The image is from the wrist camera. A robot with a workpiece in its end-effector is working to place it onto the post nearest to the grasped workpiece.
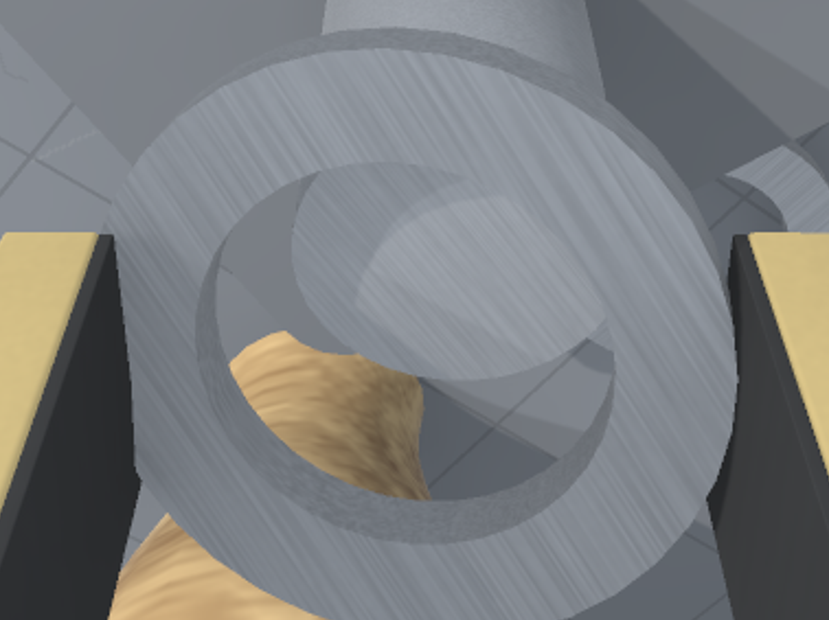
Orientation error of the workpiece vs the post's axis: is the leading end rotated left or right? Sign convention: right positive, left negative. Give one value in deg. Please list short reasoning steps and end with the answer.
Leading end at (411, 323)
10 mm back along its center line: (381, 417)
If it were straight, that would be at (409, 444)
The difference has a component of 26.7 px left
At about 16.27 px/mm, that's 26.7 / 16.27 = 1.6 mm
Its back end leans asin(1.6 / 10) = 9° that way, so its leading end points right
Final answer: 9
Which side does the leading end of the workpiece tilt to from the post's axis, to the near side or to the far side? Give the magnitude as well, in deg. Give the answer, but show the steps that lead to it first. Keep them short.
Leading end at (411, 323)
10 mm back along its center line: (381, 417)
If it were straight, that would be at (409, 444)
The difference has a component of 23.2 px to the near side
At about 11.86 px/mm, that's 23.2 / 11.86 = 2.0 mm
Its back end leans asin(2.0 / 10) = 12° that way, so its leading end points to the far side
Final answer: far side, 12 deg
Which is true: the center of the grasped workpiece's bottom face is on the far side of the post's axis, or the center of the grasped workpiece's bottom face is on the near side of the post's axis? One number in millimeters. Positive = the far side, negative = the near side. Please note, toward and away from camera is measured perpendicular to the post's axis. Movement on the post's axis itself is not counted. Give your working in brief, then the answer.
Leading end at (411, 323), post at (463, 252)
Gap along the axis ≈ 7.4 mm
Pushed straight on, it lands at (412, 249)
Its miss has a component of 3.6 px to the near side
Scale that way ≈ 10.58 px/mm
Offset = 3.6 / 10.58 = 0.3 mm
Final answer: -0.3
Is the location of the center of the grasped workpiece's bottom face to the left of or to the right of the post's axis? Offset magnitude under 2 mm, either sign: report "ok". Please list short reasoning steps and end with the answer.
Leading end at (411, 323), post at (463, 252)
Gap along the axis ≈ 7.4 mm
Pushed straight on, it lands at (412, 249)
Its miss has a component of 50.3 px left
Scale that way ≈ 13.44 px/mm
Offset = 50.3 / 13.44 = 3.7 mm
Final answer: left
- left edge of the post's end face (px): (291, 254)
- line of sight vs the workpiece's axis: 34 deg
